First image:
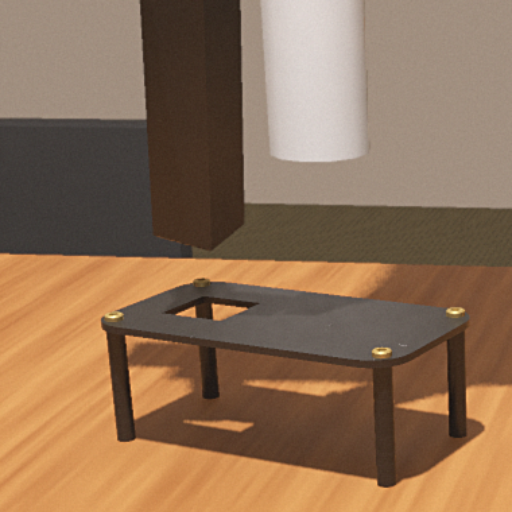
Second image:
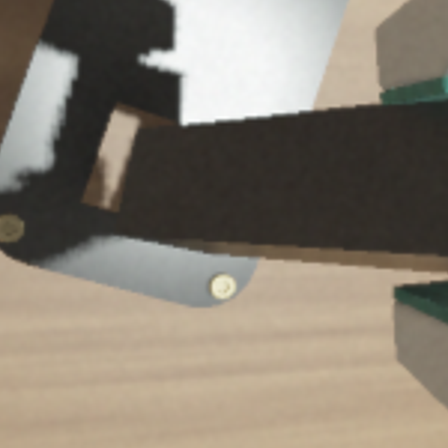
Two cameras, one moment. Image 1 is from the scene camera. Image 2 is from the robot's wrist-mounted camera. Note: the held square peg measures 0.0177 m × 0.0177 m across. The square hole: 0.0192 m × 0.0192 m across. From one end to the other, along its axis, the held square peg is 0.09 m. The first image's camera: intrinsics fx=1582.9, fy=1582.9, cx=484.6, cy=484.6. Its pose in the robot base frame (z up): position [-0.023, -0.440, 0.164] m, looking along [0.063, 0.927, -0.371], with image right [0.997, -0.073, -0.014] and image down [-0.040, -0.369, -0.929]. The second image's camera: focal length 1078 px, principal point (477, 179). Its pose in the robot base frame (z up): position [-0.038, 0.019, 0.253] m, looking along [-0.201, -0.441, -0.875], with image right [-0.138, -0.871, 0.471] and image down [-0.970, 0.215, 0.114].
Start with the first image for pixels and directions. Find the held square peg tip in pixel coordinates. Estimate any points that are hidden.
(199, 231)
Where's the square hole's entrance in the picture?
(211, 308)
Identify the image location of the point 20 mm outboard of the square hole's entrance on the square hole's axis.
(205, 235)
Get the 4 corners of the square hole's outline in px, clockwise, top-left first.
(161, 313), (203, 296), (260, 303), (220, 320)
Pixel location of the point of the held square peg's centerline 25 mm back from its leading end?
(196, 144)
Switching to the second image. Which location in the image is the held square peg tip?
(172, 193)
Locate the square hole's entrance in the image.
(150, 168)
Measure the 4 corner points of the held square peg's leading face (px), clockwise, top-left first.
(137, 133), (224, 157), (206, 249), (116, 232)
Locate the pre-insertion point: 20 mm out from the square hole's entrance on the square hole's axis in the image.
(175, 181)
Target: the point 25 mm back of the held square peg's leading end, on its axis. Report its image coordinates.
(249, 192)
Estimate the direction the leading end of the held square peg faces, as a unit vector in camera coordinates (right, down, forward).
[-0.67, 0.01, 0.74]
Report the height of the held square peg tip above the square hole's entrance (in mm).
21.0 mm
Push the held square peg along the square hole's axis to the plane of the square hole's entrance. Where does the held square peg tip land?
(147, 178)
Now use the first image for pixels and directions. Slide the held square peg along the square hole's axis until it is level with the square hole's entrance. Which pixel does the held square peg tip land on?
(205, 307)
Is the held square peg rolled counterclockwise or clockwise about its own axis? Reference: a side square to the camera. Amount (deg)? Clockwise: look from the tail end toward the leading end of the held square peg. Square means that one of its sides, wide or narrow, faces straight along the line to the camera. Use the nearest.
clockwise, 31.3°
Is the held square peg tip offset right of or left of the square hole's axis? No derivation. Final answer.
left
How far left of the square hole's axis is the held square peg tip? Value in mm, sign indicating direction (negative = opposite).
1.6
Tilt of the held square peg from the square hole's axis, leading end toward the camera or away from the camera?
away
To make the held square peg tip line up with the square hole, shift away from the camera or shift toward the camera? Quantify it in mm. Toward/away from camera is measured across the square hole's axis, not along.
toward, 1.2 mm
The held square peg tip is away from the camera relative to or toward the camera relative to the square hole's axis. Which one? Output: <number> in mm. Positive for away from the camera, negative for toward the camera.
1.2
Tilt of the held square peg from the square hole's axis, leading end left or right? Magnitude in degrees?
left, 2.2°
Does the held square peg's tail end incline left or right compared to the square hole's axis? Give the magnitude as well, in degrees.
right, 2.2°
